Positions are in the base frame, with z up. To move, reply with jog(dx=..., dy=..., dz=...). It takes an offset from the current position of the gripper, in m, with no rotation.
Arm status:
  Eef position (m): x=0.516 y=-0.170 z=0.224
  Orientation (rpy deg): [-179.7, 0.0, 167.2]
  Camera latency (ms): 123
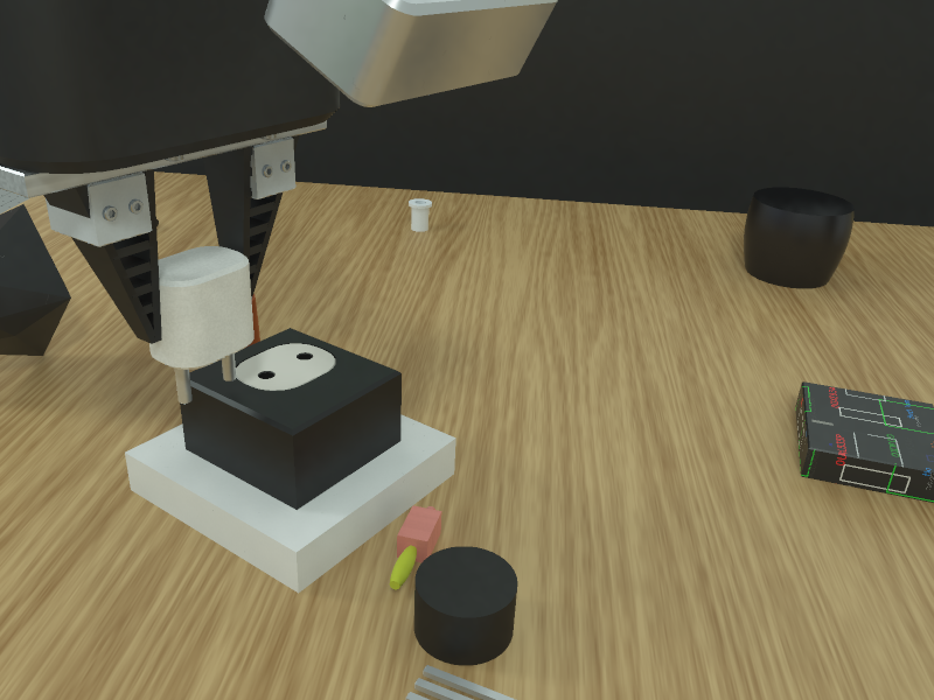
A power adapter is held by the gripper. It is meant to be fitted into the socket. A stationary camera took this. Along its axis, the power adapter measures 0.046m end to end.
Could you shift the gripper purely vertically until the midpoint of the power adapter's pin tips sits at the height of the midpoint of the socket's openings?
jog(dx=0.000, dy=0.000, dz=-0.004)
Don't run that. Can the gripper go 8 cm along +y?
jog(dx=0.000, dy=0.080, dz=0.000)
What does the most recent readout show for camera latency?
123 ms
